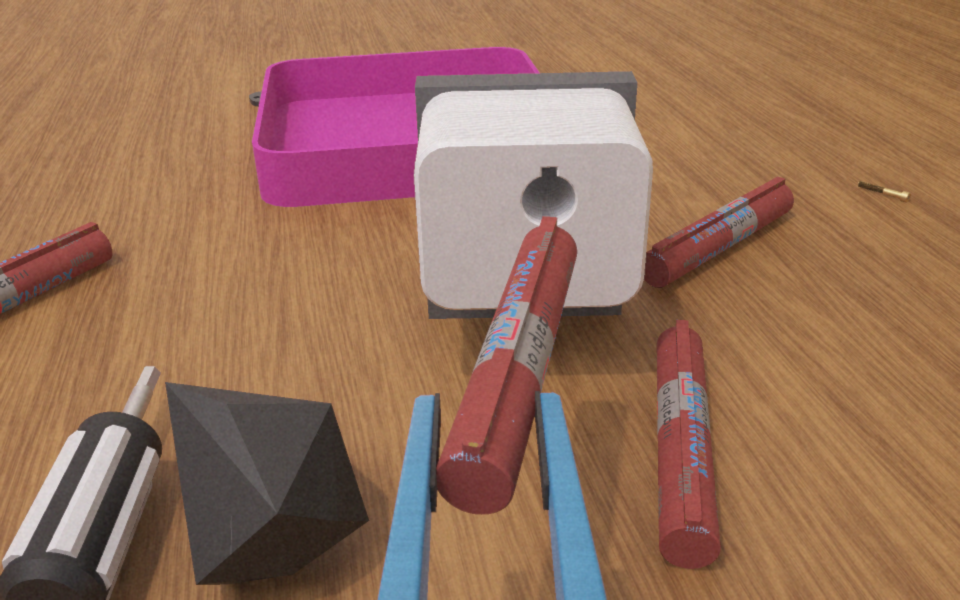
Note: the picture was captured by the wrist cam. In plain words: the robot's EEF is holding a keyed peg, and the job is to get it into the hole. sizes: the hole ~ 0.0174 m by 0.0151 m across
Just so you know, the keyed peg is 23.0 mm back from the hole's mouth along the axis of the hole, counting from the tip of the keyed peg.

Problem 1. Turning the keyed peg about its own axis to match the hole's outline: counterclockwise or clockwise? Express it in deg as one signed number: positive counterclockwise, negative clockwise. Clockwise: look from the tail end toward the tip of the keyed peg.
0.0
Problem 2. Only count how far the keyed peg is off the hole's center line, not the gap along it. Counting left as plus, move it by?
-1.9 mm
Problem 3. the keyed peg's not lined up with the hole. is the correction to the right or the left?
to the right
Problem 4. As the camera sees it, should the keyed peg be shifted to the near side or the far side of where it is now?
the near side
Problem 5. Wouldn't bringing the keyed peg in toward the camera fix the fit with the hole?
Yes
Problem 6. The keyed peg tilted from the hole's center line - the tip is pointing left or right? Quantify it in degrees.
Right, 12.8 deg
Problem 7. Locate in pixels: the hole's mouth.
[548, 200]
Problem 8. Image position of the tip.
[549, 249]
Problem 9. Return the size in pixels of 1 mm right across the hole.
3.6
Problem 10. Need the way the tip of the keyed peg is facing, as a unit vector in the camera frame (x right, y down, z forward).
[0.22, -0.51, 0.83]
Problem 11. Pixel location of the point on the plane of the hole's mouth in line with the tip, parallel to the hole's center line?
[543, 211]
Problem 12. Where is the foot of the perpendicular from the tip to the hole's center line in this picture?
[555, 238]
